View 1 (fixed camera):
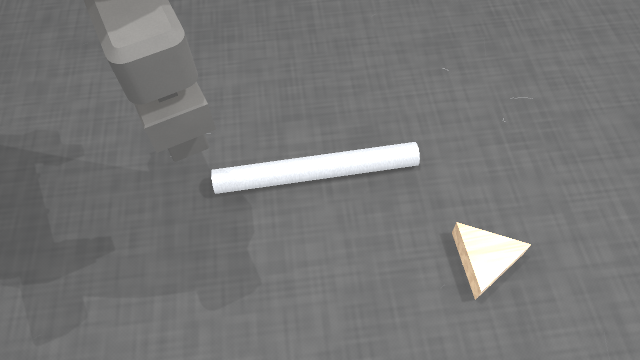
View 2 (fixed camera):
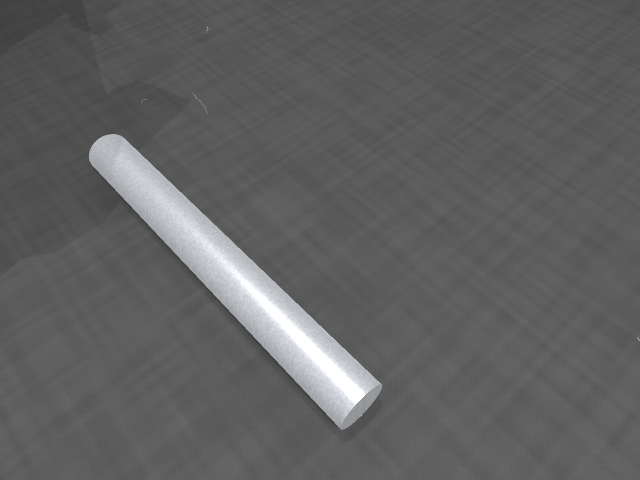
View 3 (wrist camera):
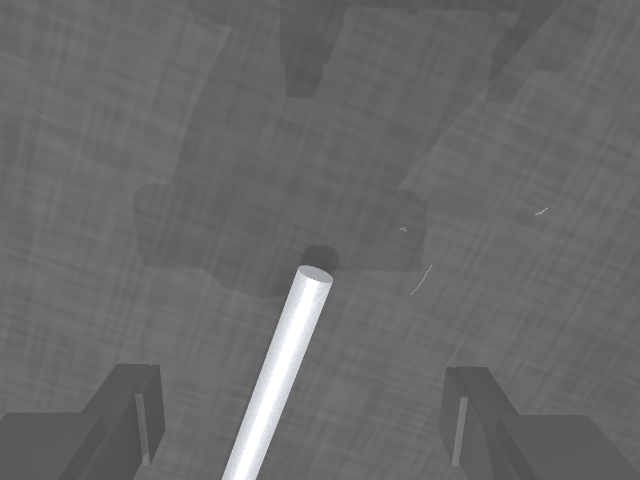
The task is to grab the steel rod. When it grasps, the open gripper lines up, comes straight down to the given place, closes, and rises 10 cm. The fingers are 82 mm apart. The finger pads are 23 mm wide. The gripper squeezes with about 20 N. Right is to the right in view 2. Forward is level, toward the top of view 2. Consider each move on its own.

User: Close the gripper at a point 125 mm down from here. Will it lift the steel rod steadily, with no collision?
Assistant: No

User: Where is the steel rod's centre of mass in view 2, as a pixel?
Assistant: (212, 256)

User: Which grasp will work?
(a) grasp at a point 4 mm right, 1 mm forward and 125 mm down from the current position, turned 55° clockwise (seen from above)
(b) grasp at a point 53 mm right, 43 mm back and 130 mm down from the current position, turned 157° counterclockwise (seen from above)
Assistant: (b)

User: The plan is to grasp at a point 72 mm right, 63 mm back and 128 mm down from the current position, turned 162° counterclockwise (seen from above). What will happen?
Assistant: It's held firmly, and lifts cleanly.

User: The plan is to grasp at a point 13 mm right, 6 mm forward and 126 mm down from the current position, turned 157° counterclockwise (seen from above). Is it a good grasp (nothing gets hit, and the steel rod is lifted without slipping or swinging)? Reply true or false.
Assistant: false

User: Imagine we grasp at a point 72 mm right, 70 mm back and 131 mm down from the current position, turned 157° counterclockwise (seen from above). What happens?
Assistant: It's held firmly, and lifts cleanly.

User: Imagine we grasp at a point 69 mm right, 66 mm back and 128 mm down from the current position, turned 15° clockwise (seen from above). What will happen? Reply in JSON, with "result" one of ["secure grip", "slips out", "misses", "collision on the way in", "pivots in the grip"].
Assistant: {"result": "secure grip"}

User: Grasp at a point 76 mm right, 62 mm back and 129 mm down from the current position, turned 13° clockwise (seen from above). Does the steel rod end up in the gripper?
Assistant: Yes

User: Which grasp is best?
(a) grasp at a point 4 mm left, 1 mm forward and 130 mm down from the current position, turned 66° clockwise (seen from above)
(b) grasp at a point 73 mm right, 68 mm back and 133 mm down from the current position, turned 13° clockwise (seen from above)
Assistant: (b)
